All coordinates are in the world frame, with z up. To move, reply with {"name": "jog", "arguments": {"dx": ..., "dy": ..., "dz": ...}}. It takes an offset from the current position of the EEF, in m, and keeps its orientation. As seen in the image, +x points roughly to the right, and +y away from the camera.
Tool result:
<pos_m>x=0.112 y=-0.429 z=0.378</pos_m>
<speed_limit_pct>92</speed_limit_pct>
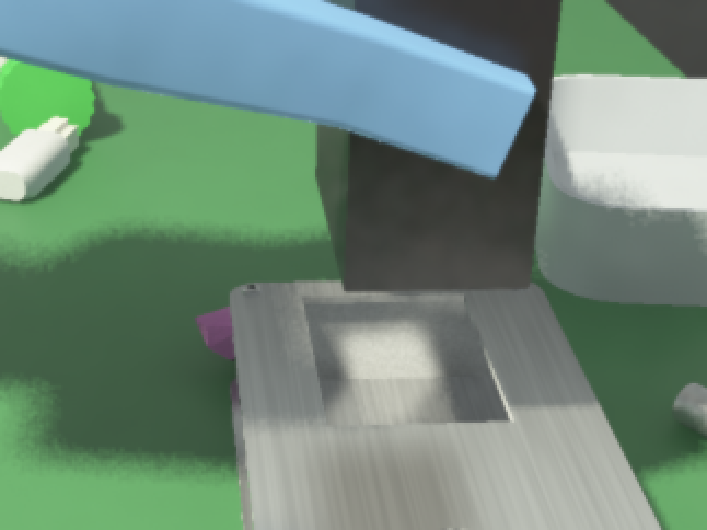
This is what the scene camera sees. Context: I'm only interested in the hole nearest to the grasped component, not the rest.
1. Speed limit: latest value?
92%
